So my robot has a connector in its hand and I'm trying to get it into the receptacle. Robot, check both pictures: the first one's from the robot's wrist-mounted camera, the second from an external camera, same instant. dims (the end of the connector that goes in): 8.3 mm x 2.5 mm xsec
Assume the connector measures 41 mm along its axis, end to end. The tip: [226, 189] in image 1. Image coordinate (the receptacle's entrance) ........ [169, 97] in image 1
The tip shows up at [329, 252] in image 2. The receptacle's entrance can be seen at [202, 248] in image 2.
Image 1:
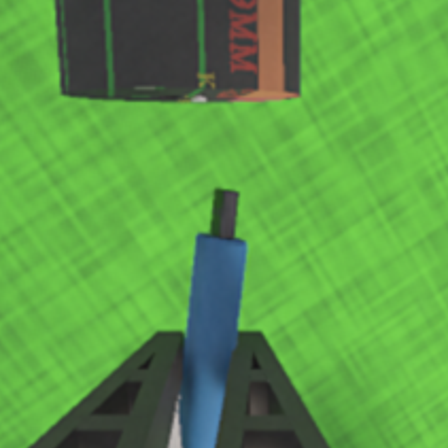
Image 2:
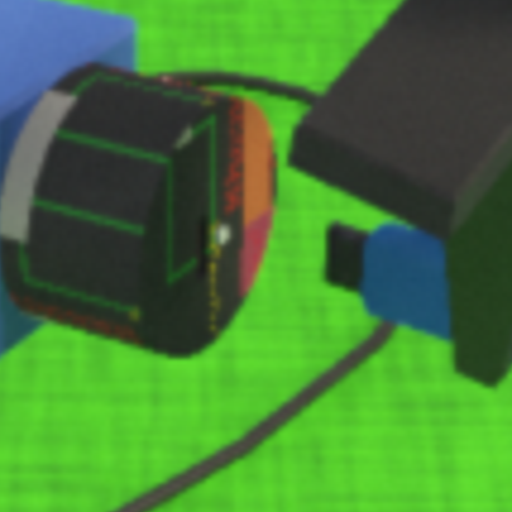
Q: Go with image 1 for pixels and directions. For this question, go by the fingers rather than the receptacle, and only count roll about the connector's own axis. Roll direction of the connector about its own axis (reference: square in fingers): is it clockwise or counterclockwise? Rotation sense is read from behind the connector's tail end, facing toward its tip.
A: clockwise

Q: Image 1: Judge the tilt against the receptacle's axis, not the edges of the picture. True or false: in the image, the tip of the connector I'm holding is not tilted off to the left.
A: True

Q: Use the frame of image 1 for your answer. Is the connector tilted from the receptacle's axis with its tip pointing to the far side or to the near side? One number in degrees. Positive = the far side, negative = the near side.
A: 2

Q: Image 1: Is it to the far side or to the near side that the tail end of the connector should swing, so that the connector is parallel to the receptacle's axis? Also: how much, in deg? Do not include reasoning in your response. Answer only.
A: 2 degrees to the far side

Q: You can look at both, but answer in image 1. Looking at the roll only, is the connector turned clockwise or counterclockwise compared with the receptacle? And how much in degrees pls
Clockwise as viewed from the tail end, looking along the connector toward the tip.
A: 4 degrees clockwise
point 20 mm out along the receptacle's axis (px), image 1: [174, 240]
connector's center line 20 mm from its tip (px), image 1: [212, 322]
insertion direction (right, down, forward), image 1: [0.00, -0.97, -0.23]
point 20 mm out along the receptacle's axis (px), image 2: [351, 288]
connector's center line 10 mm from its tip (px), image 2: [399, 274]
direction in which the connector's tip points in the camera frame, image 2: [-0.70, -0.26, 0.66]
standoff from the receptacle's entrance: 0.013 m
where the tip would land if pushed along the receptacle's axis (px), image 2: [235, 227]
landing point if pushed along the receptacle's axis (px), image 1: [224, 98]

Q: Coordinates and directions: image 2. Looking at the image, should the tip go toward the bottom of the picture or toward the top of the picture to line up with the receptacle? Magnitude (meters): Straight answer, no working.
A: 0.003 m down

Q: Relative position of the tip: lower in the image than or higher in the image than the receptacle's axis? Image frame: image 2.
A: higher
